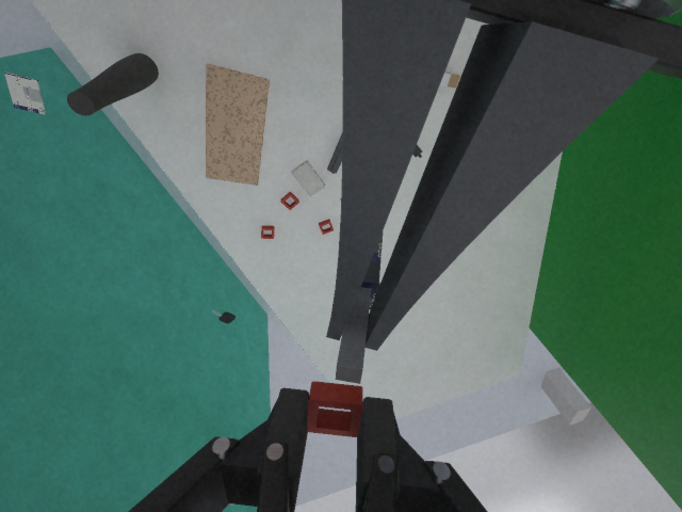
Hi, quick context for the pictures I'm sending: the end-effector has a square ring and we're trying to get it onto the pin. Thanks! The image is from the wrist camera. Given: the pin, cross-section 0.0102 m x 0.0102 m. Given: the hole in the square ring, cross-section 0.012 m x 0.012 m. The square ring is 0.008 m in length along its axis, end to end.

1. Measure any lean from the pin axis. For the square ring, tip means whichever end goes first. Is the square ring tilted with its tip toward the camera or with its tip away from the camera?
It's tilted 11° with its tip away from the camera.

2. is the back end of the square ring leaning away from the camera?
no

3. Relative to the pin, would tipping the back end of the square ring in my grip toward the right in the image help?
No

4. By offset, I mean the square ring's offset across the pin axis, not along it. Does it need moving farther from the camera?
No.

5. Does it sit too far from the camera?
Yes.

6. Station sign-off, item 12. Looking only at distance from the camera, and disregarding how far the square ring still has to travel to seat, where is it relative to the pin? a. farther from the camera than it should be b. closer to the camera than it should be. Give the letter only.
a

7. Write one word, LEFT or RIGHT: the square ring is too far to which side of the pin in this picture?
LEFT

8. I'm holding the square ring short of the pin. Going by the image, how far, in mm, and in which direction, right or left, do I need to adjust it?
3.4 mm, right
